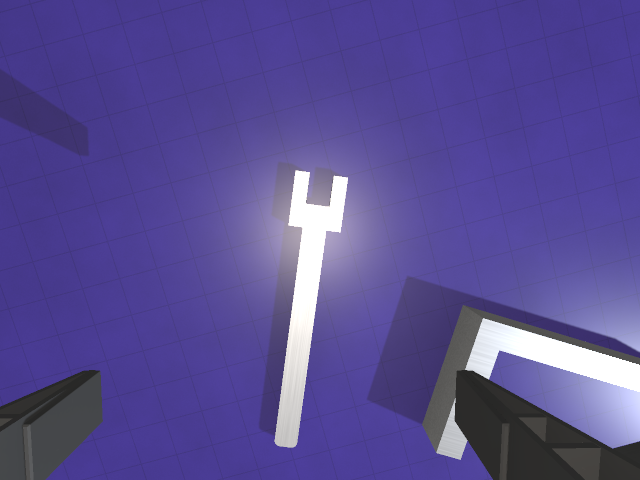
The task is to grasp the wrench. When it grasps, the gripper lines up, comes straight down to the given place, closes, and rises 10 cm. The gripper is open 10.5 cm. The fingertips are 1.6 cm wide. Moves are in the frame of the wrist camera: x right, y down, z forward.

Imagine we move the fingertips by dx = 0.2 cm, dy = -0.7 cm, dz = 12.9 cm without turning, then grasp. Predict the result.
It's held firmly, and lifts cleanly.

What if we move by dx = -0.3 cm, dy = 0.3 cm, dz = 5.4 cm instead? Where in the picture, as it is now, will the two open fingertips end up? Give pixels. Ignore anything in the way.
[165, 352] and [404, 352]

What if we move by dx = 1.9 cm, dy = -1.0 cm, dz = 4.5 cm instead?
[210, 326] and [461, 327]
